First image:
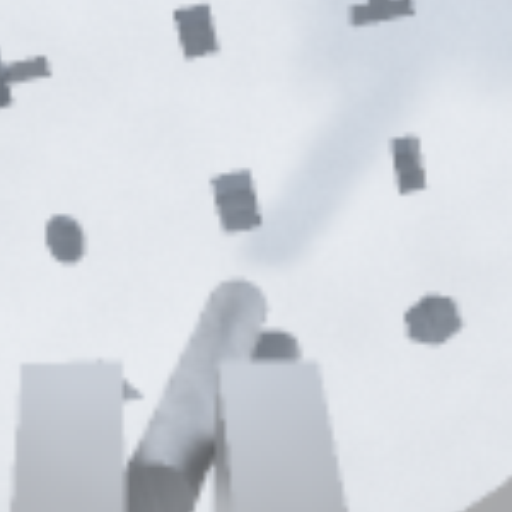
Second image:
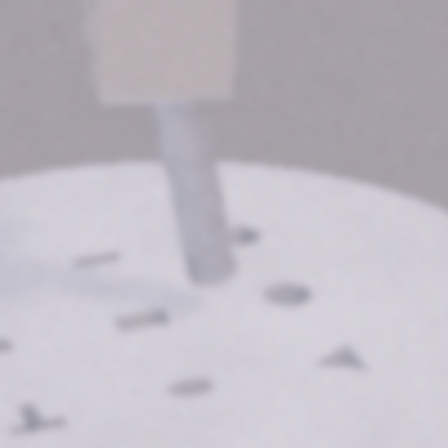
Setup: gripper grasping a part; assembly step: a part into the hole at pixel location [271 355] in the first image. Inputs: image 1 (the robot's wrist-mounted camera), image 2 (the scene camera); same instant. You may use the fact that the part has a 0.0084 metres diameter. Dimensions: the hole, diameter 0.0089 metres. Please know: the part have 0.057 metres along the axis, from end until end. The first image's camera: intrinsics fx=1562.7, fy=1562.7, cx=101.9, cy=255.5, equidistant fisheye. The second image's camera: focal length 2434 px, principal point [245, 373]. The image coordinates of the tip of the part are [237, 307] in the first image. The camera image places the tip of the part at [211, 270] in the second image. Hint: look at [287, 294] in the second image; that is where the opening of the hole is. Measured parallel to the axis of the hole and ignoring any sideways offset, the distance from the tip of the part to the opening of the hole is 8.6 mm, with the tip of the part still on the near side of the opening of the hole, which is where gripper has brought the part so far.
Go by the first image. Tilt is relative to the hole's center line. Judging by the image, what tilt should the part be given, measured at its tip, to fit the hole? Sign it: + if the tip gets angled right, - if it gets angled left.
-11°
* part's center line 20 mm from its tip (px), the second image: [193, 177]
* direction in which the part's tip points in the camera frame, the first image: [0.23, -0.32, 0.92]
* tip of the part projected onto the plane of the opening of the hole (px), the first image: [232, 276]
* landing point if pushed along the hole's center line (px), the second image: [212, 316]
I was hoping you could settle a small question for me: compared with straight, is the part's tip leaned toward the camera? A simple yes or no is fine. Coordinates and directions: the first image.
No
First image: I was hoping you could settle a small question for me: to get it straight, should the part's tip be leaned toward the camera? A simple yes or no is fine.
Yes
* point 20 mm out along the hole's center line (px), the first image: [285, 434]
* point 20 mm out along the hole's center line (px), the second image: [287, 187]
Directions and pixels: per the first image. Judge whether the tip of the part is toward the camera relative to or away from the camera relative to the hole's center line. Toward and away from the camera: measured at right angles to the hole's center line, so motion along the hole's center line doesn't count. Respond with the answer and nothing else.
toward
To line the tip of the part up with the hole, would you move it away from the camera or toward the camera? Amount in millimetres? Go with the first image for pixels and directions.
14 mm away
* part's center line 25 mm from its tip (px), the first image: [206, 379]
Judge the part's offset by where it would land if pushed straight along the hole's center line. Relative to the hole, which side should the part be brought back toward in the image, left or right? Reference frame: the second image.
Right
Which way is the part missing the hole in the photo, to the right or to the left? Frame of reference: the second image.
It's missing it to the left.
